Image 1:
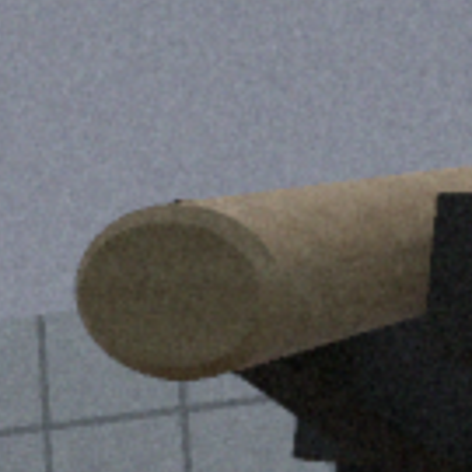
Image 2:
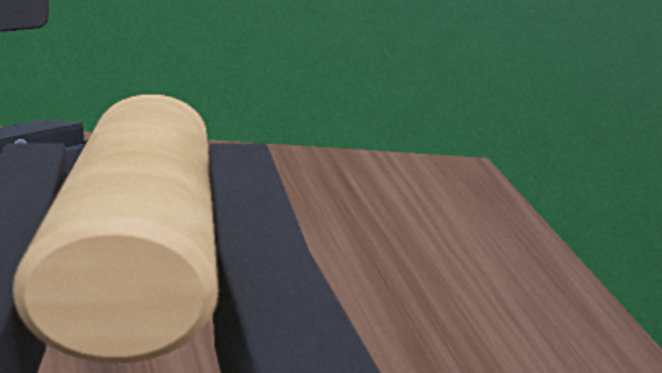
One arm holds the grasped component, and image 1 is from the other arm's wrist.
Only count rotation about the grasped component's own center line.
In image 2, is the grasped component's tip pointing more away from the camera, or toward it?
Away
